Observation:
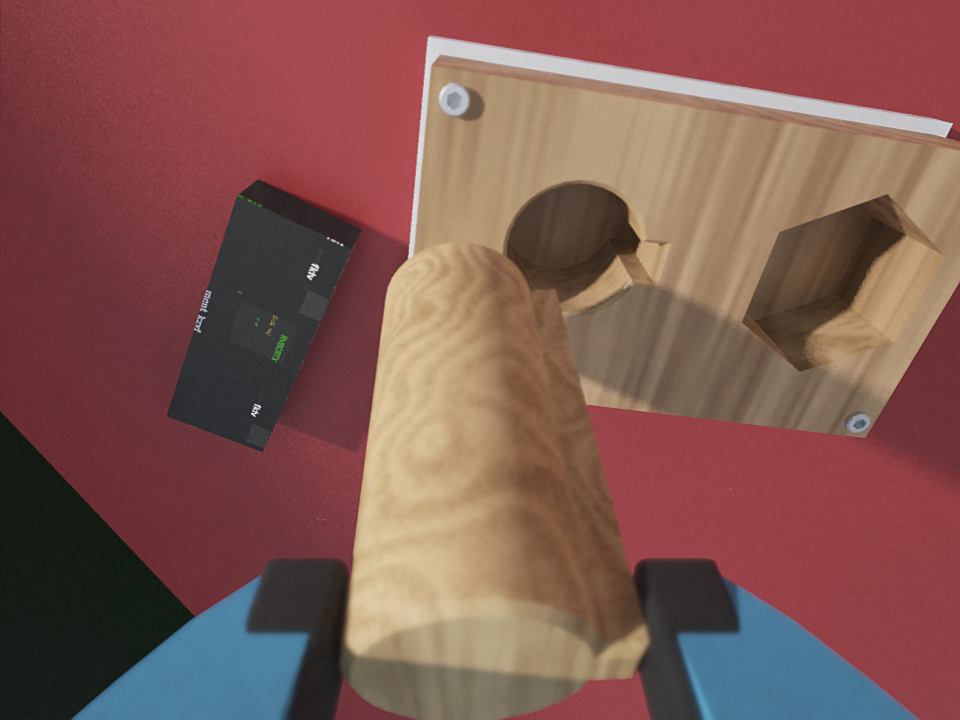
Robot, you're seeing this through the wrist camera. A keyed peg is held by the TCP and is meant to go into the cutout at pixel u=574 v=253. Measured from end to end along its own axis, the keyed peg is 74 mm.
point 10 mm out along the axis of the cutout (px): (580, 269)
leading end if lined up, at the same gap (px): (587, 287)
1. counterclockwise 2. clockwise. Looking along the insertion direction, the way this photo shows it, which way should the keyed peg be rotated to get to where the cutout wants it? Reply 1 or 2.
2
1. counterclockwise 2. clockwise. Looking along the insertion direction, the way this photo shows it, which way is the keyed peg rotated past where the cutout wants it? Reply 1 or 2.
1
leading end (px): (458, 303)
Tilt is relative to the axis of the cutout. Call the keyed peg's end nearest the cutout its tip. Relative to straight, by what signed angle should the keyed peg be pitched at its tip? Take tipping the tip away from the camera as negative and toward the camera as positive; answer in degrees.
-9°
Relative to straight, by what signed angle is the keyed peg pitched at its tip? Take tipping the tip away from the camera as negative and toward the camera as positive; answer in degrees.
+9°
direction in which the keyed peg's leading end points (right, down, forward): [-0.05, -0.64, 0.77]
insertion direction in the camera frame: [0.00, -0.51, 0.86]
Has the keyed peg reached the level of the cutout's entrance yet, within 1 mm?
no
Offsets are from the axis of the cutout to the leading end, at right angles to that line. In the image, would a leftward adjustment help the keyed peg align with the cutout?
No
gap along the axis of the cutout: 19.4 mm
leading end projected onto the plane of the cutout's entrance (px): (461, 268)
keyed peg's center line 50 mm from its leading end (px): (466, 501)
